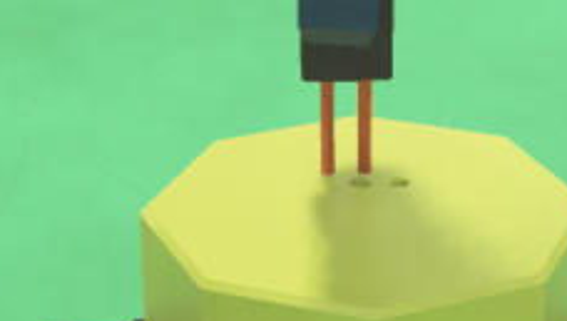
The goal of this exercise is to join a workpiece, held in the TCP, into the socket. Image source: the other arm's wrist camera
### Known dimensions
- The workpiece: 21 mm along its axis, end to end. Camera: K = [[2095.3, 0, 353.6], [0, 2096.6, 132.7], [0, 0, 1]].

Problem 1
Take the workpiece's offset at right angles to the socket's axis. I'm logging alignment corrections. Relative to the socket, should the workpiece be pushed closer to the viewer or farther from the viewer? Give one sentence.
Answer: It should be pushed closer to the viewer.
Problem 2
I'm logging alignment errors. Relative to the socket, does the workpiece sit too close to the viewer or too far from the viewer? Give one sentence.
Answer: It sits too far from the viewer.
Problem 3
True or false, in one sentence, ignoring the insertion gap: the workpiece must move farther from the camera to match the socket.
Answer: False, it must not move farther from the camera.
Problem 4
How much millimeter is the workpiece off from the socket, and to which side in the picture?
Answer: 2.3 mm to the left
